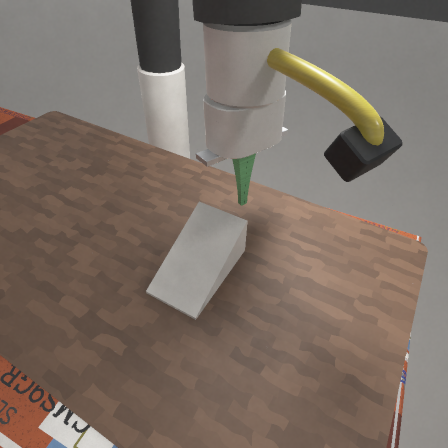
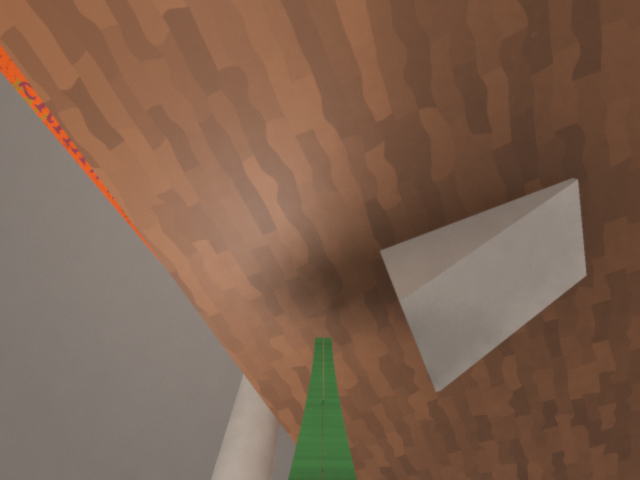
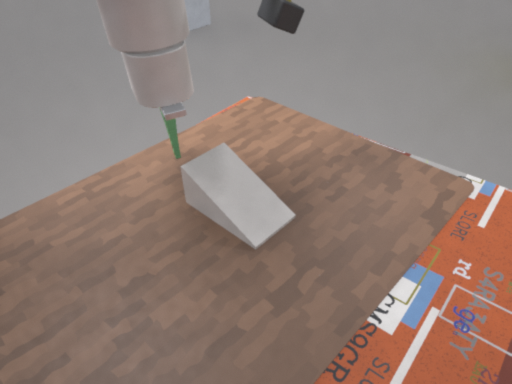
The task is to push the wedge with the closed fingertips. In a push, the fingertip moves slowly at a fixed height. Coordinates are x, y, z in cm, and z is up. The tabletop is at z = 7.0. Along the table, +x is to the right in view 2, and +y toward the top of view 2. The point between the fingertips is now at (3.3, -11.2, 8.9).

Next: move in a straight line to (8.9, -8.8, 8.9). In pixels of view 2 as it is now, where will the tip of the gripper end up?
(442, 302)

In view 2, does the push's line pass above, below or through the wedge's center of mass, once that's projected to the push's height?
Through it

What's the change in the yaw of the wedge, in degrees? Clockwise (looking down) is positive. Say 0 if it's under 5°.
0

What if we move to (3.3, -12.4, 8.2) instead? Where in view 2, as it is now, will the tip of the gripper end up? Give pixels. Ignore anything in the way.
(323, 347)

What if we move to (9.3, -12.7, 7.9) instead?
(431, 349)
